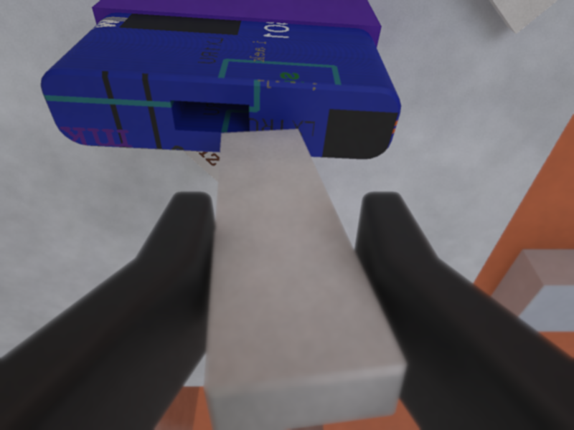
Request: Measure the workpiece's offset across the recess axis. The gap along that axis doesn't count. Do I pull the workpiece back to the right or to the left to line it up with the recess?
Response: left

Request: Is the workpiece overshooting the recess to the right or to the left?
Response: right

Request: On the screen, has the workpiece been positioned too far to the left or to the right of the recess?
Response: It has been positioned too far to the right.

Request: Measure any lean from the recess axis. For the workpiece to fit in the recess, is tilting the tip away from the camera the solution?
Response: No

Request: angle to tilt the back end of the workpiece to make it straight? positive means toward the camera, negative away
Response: -14°

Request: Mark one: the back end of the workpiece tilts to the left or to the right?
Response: right

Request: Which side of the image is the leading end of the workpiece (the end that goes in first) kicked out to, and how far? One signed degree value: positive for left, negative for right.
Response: 4°

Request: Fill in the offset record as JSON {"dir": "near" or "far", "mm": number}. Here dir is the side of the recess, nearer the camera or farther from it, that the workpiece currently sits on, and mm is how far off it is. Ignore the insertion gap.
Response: {"dir": "far", "mm": 1.8}

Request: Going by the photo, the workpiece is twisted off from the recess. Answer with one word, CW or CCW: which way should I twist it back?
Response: CW
